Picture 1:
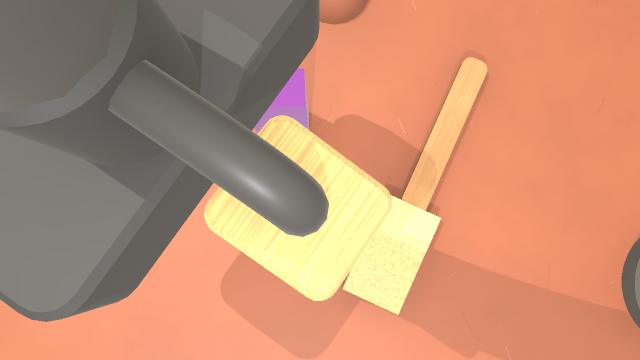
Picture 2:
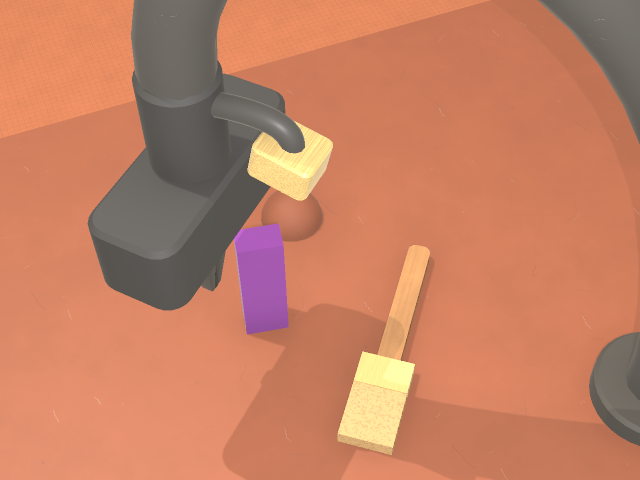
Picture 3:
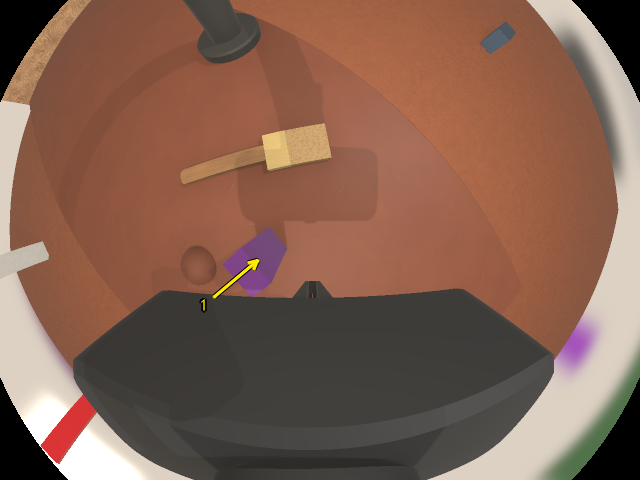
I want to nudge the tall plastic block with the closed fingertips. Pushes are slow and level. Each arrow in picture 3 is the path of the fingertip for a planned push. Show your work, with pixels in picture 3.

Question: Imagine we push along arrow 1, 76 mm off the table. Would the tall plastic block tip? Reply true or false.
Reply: Center of mass: (262, 254)
Path: (214, 296) to (257, 260)
The push is 76 mm up, and the edge of the base is 10 mm past the center of mass.
Tipping takes table friction over about 0.1, and most tables have more.
Answer: true
